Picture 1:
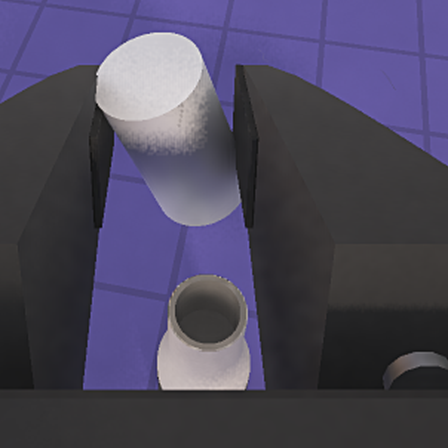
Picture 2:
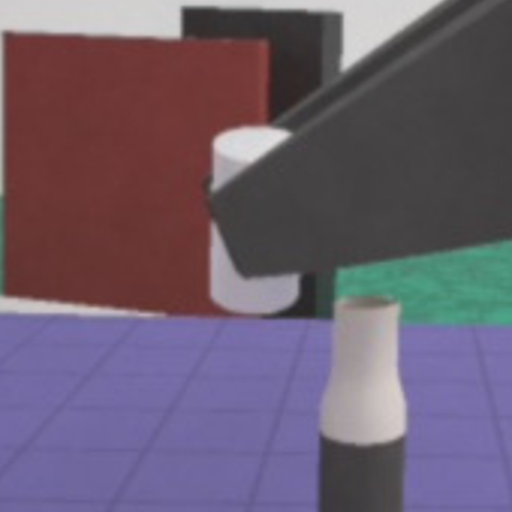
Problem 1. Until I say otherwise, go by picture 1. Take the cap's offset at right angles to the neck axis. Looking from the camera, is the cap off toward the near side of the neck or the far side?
Far side
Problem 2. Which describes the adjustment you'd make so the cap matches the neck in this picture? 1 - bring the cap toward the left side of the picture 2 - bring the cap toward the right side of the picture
2
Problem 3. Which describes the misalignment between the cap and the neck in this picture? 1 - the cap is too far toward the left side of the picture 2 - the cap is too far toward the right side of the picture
1
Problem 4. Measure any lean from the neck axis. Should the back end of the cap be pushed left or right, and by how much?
Right, 16°
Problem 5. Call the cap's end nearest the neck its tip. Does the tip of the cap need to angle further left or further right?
Further left
